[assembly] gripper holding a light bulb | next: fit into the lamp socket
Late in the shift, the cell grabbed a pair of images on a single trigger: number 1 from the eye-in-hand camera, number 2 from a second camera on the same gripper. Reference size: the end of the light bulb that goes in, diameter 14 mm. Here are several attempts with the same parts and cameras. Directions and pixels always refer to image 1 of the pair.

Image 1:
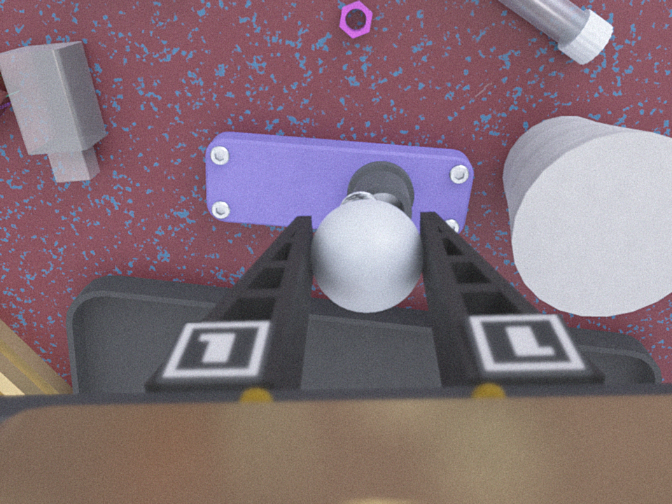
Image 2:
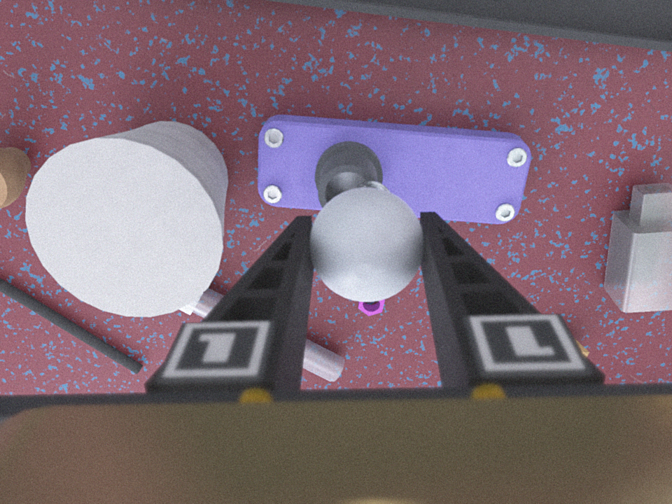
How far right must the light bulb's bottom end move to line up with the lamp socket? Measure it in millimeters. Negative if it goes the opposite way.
7
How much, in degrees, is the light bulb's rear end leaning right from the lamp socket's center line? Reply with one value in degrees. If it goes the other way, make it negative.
3
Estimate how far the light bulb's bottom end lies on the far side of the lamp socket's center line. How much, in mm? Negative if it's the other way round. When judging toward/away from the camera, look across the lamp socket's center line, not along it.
-2
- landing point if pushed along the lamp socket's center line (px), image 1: [360, 209]
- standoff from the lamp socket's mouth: 1 mm

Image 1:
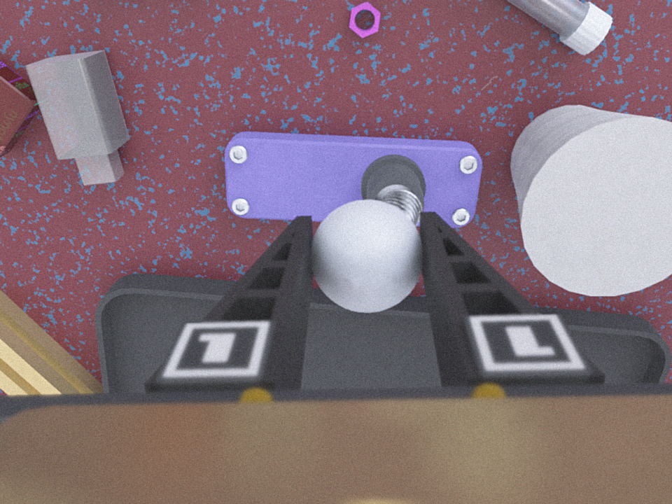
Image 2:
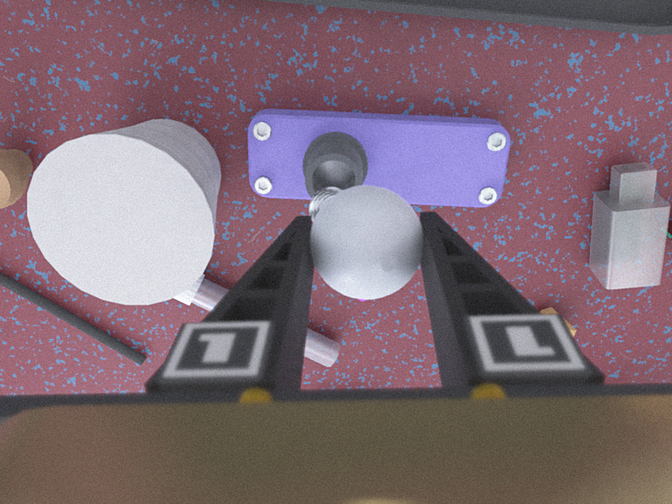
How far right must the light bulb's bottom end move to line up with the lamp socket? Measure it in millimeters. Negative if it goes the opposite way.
-2
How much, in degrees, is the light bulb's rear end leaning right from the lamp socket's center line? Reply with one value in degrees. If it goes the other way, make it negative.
-21
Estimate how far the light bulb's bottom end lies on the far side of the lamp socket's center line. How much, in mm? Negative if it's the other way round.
-4
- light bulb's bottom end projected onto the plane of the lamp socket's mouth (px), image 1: [399, 194]
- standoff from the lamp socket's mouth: 12 mm

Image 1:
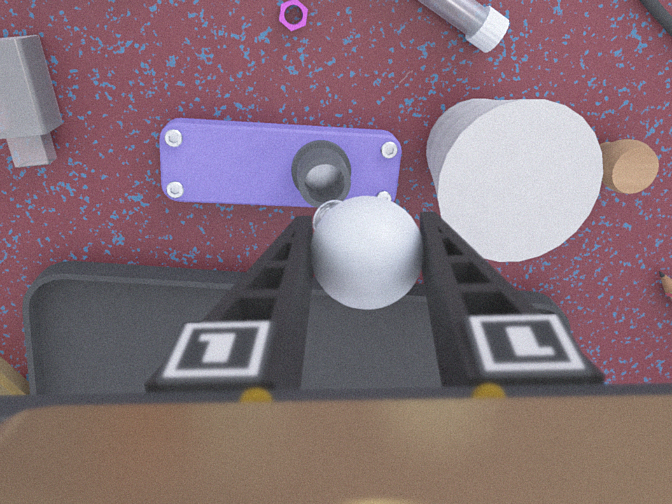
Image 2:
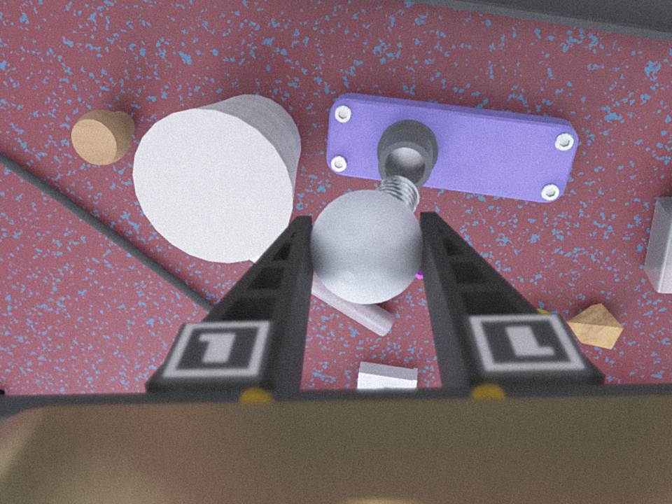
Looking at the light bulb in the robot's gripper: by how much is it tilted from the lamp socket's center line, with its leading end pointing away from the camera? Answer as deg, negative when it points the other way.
1
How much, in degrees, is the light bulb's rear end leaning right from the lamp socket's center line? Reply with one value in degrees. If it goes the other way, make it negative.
12
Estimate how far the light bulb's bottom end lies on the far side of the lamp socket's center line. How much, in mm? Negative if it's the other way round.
3
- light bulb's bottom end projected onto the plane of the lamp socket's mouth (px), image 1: [325, 190]
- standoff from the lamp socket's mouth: 30 mm
